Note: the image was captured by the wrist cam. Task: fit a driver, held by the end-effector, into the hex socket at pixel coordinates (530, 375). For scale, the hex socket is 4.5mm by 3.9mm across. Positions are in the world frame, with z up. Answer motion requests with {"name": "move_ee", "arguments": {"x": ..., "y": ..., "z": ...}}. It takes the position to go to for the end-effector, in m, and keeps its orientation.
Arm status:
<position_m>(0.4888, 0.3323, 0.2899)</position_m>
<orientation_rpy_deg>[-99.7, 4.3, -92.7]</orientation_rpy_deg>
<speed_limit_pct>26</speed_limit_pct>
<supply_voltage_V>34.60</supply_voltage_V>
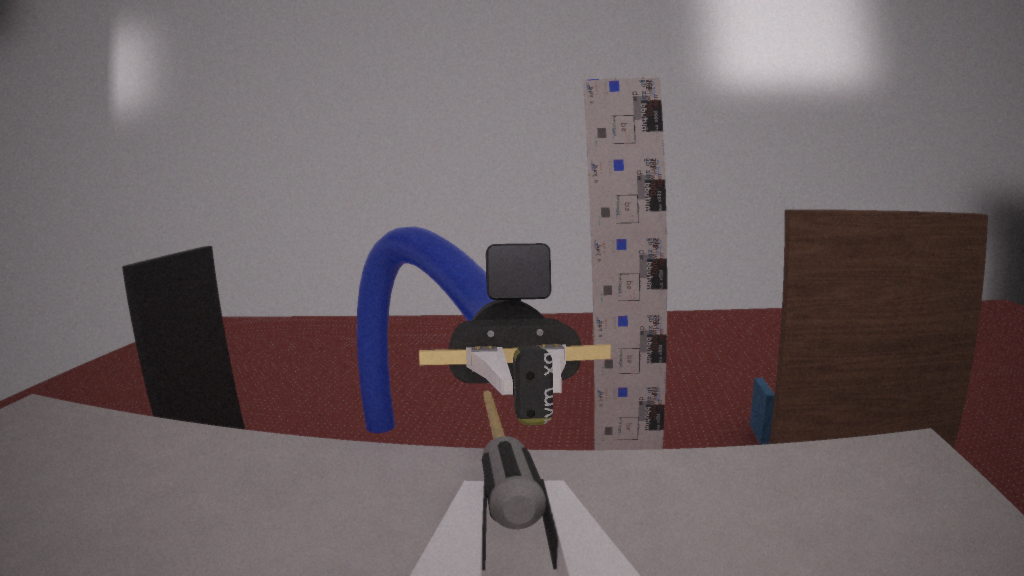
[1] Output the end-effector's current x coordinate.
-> 0.4888
